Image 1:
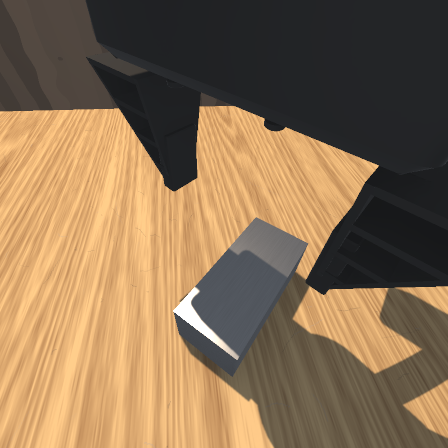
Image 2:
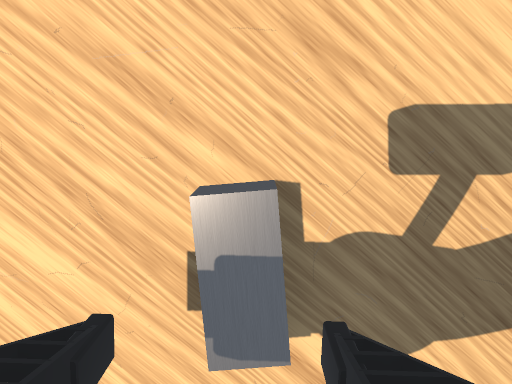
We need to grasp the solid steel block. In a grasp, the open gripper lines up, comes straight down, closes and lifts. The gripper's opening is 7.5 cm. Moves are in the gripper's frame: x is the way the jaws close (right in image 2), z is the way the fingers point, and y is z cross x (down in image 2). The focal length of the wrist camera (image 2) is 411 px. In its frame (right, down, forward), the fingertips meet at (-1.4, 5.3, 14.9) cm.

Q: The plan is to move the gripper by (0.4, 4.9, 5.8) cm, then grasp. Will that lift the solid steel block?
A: No.

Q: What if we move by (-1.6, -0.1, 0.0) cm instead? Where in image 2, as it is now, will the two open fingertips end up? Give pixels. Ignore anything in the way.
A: (71, 332) and (278, 339)
